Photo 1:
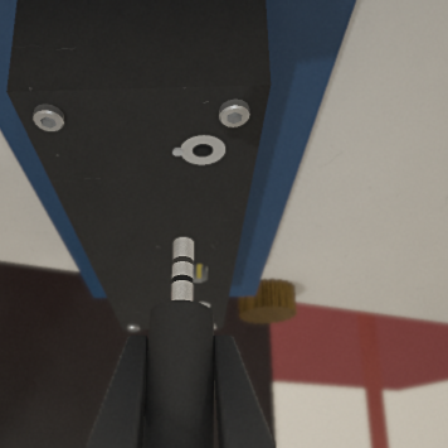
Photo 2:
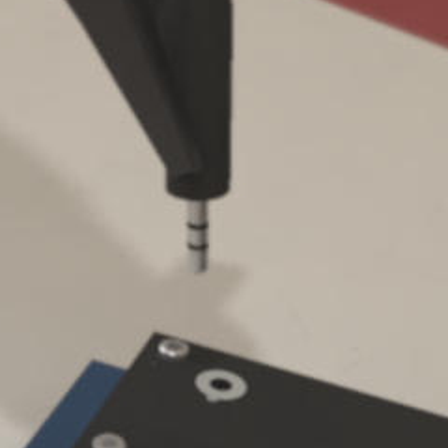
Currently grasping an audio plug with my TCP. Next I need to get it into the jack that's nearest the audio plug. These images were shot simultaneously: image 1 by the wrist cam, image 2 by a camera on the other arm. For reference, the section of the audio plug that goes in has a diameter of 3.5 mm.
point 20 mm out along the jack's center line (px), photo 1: (204, 244)
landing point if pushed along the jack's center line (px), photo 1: (183, 128)
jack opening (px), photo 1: (202, 150)

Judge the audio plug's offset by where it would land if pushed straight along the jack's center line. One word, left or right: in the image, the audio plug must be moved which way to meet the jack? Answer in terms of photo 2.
right

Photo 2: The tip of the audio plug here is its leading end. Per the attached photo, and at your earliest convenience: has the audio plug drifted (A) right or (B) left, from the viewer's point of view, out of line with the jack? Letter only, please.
B

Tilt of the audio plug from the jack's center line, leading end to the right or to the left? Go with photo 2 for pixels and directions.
right

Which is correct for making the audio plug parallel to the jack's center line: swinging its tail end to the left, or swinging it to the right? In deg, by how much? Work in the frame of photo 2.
right, 8.1 deg

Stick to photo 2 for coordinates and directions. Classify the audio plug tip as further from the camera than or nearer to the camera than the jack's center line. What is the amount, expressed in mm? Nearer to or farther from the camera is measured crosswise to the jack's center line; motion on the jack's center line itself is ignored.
nearer, 2.2 mm
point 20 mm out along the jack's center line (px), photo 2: (239, 283)
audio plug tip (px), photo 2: (198, 270)
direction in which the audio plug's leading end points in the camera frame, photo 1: [0.03, -0.92, 0.40]

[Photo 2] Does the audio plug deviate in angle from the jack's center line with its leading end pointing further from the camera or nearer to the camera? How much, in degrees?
nearer, 0.4 deg
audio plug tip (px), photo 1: (183, 240)
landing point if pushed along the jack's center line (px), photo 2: (180, 385)
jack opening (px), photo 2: (221, 384)
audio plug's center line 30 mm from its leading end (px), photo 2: (197, 84)
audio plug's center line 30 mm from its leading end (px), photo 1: (178, 414)
